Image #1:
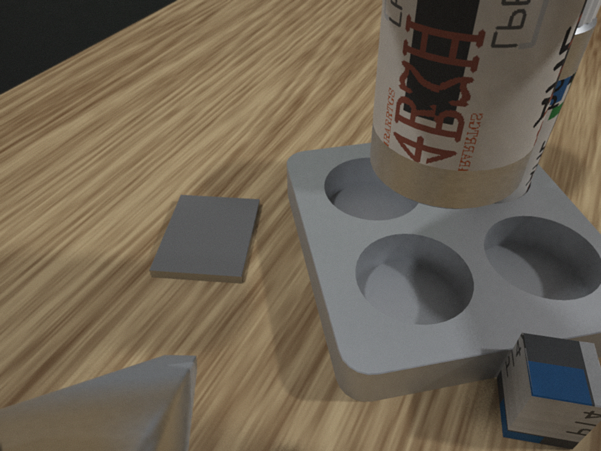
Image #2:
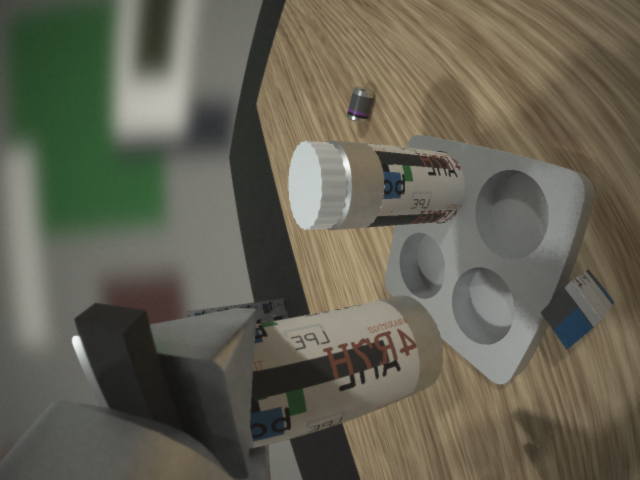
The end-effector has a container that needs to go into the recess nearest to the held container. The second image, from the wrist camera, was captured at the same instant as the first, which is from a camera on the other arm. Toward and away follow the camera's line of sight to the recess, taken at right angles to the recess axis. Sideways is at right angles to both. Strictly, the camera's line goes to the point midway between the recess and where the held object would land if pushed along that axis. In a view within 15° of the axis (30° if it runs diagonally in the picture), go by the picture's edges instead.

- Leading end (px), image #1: (443, 164)
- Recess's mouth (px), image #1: (413, 275)
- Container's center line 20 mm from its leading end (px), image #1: (455, 107)
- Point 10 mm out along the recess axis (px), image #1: (417, 259)
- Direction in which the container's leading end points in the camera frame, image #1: [0.03, 0.72, 0.69]
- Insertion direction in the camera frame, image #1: [0.01, 0.71, 0.70]
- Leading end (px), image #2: (411, 342)
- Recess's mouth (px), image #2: (480, 306)
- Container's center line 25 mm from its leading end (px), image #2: (366, 357)
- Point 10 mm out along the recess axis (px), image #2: (471, 310)
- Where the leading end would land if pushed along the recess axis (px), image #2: (485, 312)
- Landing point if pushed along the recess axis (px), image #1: (414, 284)
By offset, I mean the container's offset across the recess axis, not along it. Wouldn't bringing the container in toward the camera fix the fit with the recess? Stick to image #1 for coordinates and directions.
No
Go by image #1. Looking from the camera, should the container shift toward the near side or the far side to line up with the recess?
Far side
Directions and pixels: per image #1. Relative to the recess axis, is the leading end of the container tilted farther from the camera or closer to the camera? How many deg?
0°
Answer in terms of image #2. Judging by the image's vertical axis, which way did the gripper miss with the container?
Down
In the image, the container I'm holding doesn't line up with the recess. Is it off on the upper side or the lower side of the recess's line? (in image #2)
lower
